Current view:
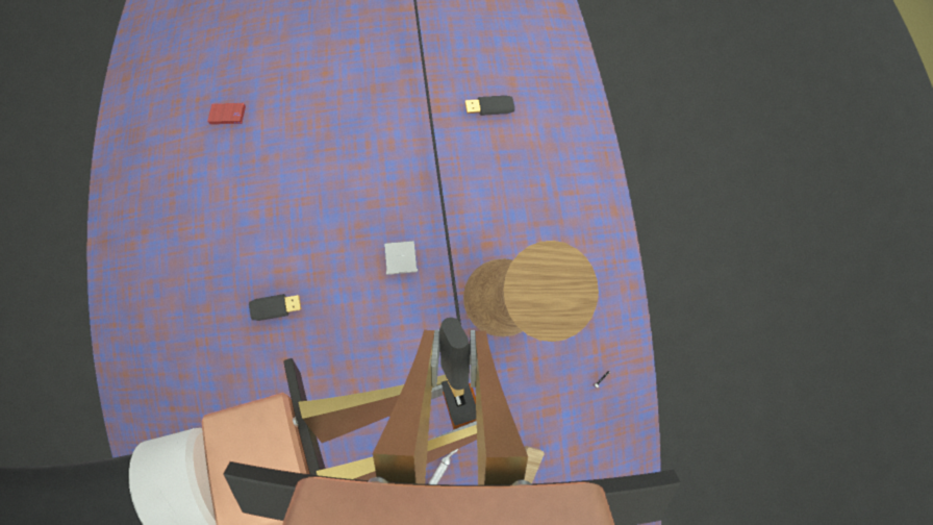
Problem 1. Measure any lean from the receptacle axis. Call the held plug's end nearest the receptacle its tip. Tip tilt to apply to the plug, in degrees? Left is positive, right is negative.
-9.4°

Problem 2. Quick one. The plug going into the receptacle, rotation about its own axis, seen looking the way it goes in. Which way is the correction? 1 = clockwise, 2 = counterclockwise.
1

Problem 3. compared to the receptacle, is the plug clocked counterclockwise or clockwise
counterclockwise

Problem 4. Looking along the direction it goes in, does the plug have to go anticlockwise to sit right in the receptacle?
No

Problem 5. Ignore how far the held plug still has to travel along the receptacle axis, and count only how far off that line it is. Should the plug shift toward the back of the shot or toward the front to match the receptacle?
Toward the back

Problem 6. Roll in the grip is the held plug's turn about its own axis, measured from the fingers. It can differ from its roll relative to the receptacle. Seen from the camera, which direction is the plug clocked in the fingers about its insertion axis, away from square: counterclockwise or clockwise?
counterclockwise
